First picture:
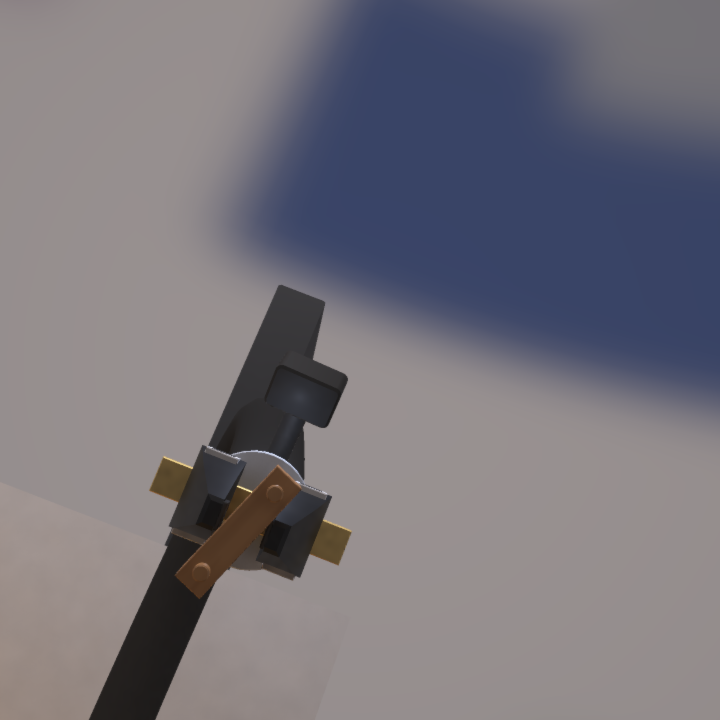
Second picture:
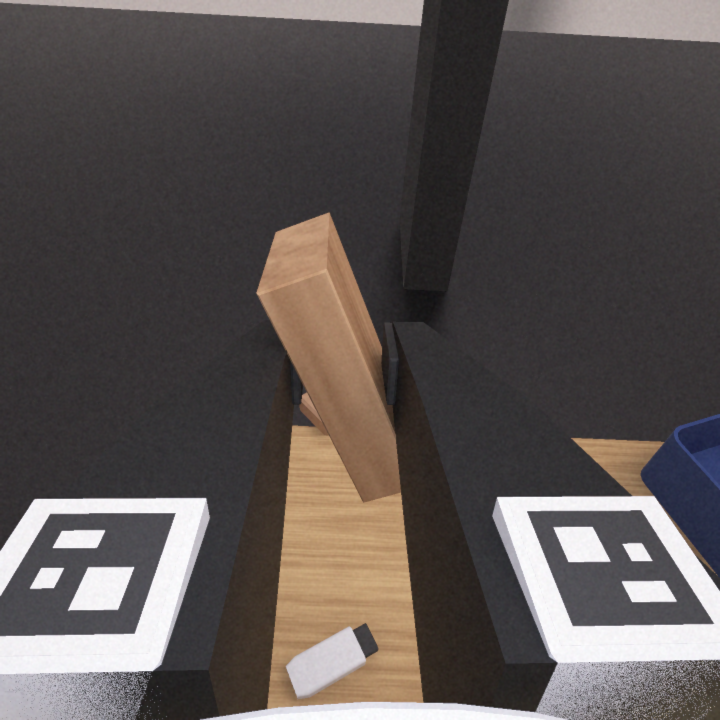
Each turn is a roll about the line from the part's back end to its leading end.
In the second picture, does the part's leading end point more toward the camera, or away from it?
away

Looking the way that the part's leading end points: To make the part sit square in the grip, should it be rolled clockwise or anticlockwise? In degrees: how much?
clockwise, 21°

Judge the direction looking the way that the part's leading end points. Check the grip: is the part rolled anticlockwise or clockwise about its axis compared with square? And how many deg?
anticlockwise, 21°

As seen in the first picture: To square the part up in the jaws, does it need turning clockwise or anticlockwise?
anticlockwise

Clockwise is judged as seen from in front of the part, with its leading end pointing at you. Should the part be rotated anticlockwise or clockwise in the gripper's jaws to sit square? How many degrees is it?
anticlockwise, 21°
